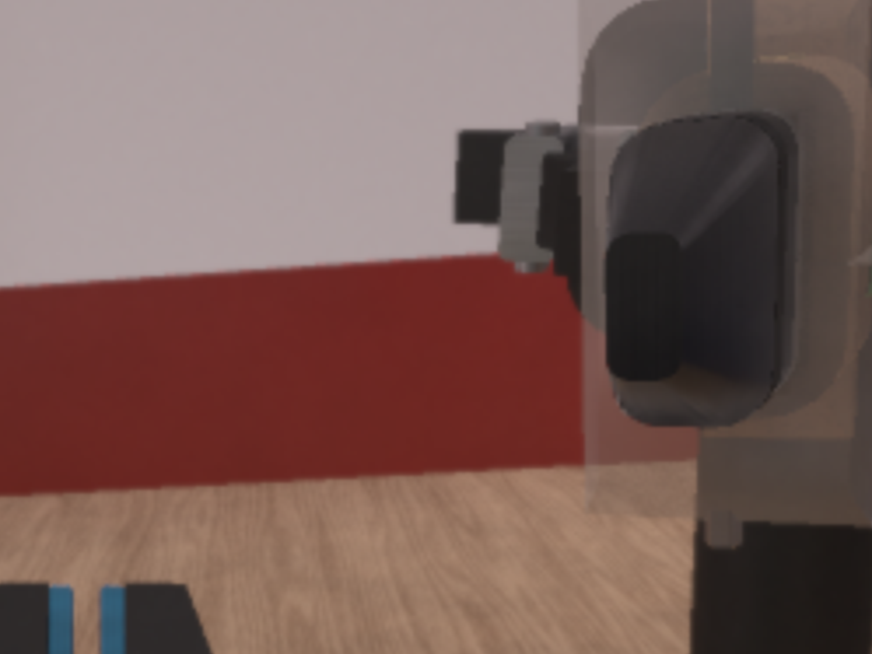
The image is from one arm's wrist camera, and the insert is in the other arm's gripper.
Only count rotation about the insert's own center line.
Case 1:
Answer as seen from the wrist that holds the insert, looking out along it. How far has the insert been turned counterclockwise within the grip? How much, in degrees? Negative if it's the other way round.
-6
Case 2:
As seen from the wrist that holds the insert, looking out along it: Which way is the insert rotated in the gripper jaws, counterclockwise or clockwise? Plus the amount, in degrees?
6 deg clockwise
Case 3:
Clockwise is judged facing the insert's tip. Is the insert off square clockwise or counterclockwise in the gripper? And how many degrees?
6 deg counterclockwise
